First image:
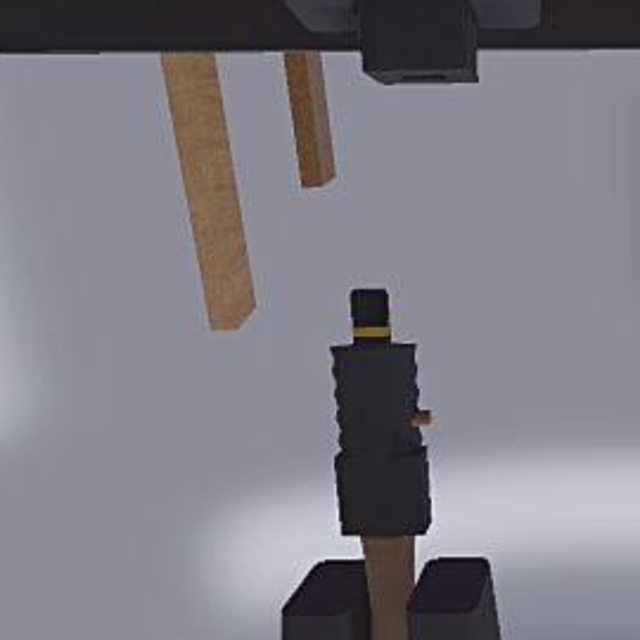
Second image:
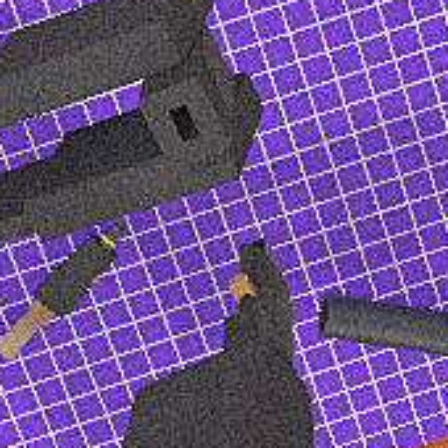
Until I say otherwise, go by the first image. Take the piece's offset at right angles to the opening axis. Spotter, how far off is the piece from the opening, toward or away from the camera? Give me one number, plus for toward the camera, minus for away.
-9 mm
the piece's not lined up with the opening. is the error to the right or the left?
to the left
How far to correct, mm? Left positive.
-8 mm
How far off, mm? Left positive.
8 mm
